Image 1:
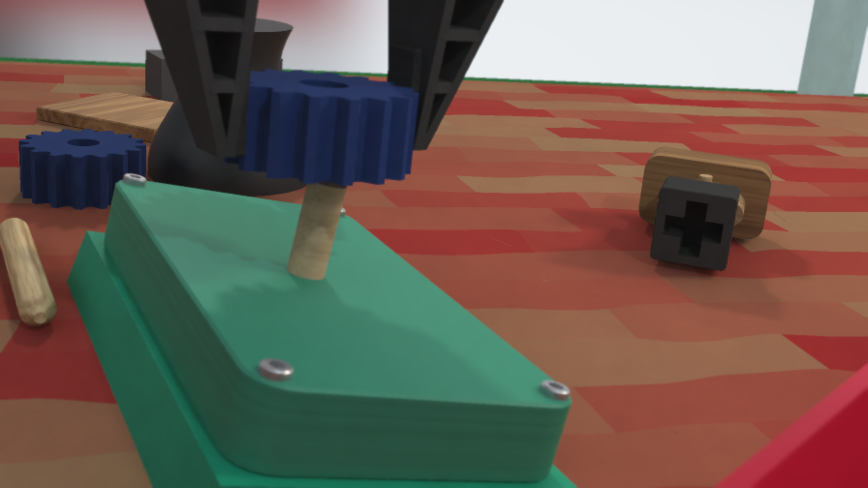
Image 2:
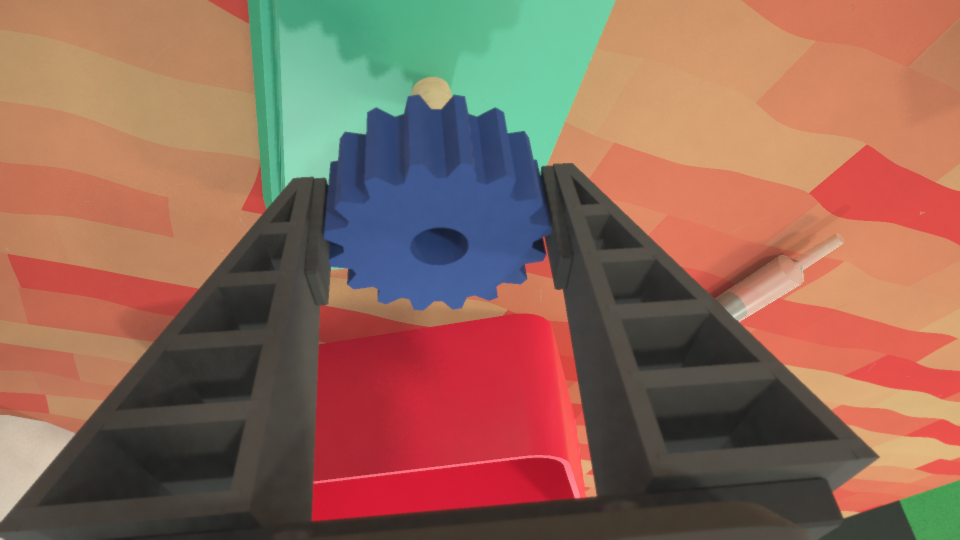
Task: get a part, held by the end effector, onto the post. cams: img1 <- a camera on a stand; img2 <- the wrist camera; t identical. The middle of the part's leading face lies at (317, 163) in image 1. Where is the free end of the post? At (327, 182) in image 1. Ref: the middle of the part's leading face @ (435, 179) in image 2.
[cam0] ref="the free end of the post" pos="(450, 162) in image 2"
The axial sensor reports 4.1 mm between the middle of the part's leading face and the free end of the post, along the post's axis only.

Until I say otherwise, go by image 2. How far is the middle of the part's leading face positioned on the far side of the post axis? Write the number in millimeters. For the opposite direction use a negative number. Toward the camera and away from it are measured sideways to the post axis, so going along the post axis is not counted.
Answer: -0.6
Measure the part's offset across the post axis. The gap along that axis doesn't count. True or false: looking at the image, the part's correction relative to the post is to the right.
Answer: True
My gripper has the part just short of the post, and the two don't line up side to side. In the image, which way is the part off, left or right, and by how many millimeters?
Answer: Left, 4.0 mm
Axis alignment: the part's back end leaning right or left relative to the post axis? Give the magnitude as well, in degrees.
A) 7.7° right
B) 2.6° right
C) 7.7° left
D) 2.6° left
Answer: C
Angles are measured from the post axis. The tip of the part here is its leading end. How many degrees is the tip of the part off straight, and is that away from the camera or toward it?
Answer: 4.9°, away from the camera
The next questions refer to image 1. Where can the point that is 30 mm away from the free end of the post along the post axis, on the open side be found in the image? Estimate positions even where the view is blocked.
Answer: (359, 56)
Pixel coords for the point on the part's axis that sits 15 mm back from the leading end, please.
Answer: (322, 98)
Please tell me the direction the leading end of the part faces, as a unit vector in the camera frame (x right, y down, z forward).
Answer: [-0.11, 0.96, 0.27]
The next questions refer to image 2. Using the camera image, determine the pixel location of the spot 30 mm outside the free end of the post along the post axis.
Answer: (483, 276)
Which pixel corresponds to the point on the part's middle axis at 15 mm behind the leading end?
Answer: (438, 233)
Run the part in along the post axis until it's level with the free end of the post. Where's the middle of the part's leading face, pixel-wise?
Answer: (431, 165)
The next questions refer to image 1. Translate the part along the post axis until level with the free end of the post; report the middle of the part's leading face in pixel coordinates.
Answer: (313, 180)
